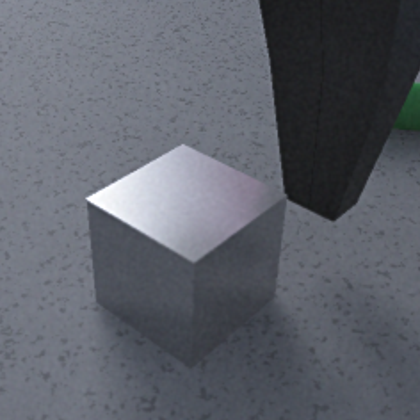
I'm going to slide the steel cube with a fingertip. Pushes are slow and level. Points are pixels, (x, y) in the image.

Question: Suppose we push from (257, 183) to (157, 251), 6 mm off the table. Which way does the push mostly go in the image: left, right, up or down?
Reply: left

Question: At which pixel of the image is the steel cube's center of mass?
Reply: (186, 251)

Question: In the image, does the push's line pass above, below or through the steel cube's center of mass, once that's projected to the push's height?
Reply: Above it

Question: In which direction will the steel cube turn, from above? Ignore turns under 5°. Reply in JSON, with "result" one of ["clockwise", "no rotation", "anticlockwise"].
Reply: {"result": "anticlockwise"}
